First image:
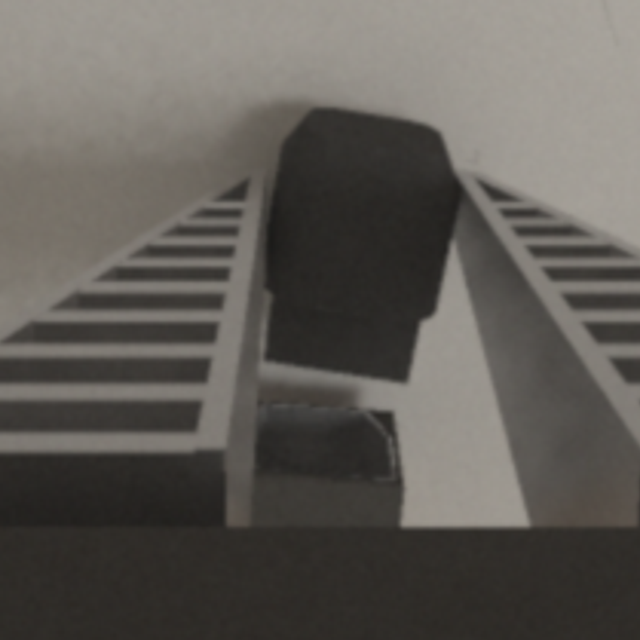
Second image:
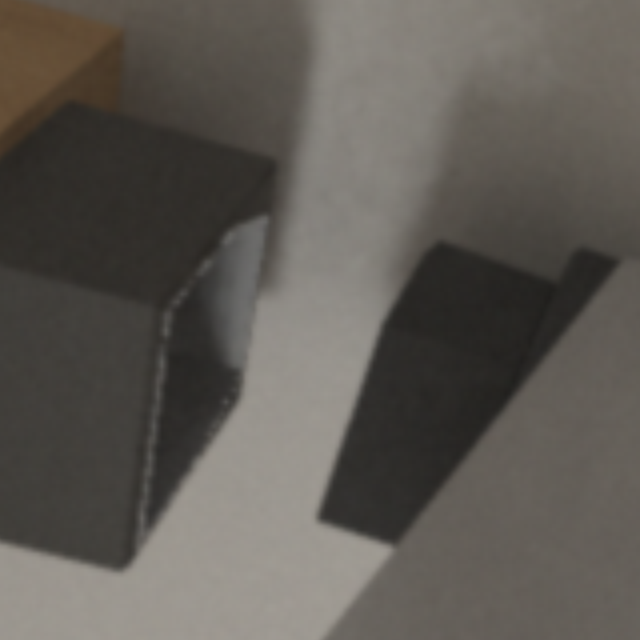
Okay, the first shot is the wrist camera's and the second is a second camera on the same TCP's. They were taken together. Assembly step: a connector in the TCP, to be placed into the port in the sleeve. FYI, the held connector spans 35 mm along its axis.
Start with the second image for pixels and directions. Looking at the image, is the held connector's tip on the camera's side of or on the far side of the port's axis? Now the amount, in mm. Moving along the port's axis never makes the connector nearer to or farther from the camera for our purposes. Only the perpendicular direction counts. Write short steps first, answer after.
The second image: leading end at (382, 361), port at (206, 360)
The first image: leading end at (334, 346), port at (315, 438)
Let g be the gap along the axis, d the offset away from the second image's camera, and s the offset downward in the second image
s ≈ -3.2 mm
In the second image it looks 12.2 mm out along the axis: 0.97 g + 0.25 d = 12.2
In the first image it looks 1.5 mm across the axis (right is positive): 0.65 d + 0.76 s = 1.5
Solving: g = 11.0 mm, d = 6.0 mm
So: 6.0 mm to the far side
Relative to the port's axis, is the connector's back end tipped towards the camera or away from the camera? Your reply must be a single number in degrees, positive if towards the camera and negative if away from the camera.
-3
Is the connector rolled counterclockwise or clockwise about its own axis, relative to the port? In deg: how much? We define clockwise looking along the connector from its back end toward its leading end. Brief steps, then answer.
Across its leading end, its midline runs from (351, 453) to (417, 262)
Matched to the port, that would run from (350, 454) to (417, 261)
So it's rolled about 0°
So: 0 degrees
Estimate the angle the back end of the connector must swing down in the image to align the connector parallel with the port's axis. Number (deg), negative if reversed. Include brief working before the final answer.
Leading end at (382, 361)
10 mm back along its center line: (502, 404)
If it were straight, that would be at (505, 394)
The difference has a component of 10.0 px down in the image
At about 13.21 px/mm, that's 10.0 / 13.21 = 0.8 mm
Its back end leans asin(0.8 / 10) = 5° that way, so its leading end points up in the image
So: -5
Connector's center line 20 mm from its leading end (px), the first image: (358, 225)
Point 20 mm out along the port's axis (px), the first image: (327, 313)
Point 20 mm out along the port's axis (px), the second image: (472, 431)
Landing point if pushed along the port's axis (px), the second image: (243, 324)
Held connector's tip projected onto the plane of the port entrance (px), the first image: (327, 413)
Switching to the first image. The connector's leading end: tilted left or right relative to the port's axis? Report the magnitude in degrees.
5 degrees left
